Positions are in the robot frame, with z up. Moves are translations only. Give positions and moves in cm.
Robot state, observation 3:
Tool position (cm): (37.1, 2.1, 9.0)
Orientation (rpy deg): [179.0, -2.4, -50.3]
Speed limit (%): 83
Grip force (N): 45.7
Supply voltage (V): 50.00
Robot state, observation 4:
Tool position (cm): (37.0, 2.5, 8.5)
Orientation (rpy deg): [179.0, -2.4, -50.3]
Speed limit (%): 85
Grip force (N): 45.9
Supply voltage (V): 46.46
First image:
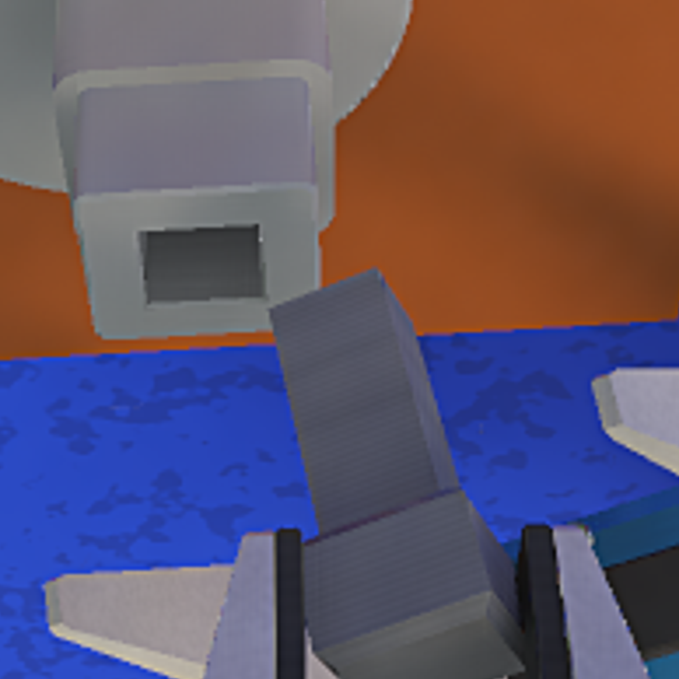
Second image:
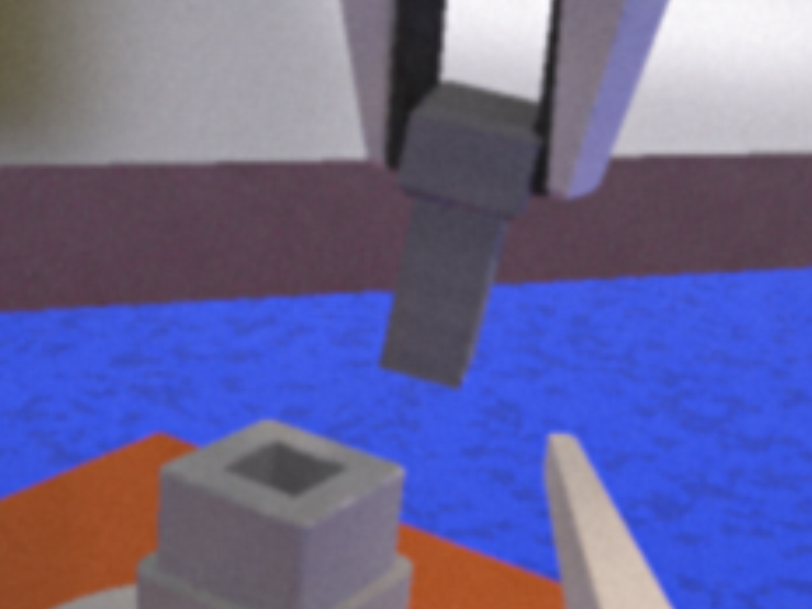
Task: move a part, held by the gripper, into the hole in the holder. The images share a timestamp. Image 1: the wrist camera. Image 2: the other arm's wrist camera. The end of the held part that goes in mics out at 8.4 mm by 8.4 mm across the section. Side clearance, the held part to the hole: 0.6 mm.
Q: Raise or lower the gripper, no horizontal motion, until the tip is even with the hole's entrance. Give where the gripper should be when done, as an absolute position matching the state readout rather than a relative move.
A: (37.0, 2.5, 7.3)
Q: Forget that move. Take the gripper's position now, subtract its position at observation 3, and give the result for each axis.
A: (-0.1, 0.4, -0.5)
